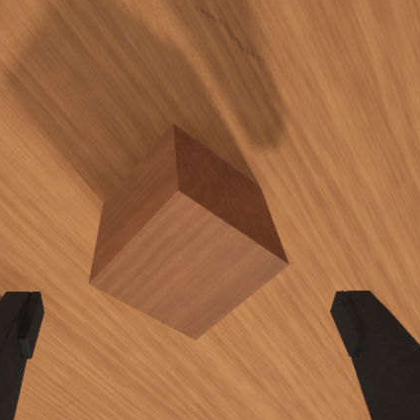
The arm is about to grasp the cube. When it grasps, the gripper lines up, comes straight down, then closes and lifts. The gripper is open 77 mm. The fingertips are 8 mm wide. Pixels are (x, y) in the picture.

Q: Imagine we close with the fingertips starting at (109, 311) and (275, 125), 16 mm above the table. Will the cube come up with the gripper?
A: Yes.
